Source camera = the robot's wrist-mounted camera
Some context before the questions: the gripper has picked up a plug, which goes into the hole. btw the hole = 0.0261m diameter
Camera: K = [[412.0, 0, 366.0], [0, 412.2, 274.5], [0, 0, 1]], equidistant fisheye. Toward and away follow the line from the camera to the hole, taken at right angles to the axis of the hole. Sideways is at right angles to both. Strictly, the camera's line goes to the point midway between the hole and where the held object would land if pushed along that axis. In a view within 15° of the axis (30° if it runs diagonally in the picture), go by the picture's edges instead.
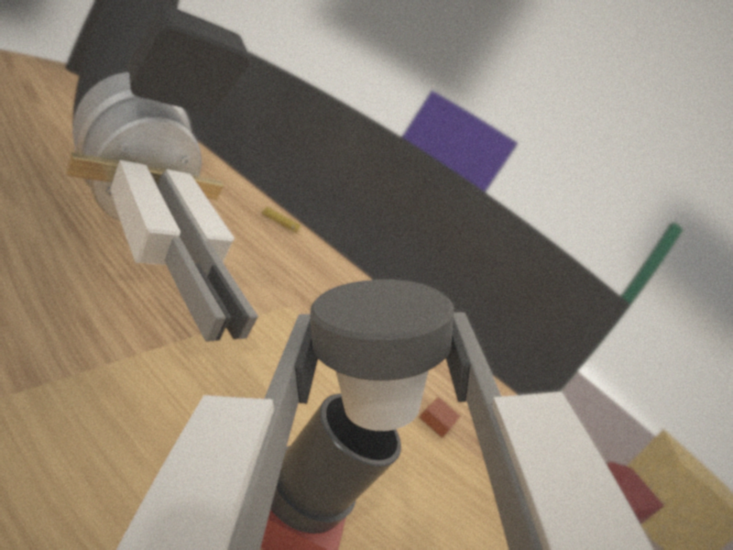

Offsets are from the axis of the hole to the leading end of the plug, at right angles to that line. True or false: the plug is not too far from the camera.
True
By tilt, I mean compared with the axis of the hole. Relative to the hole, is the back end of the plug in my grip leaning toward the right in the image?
No
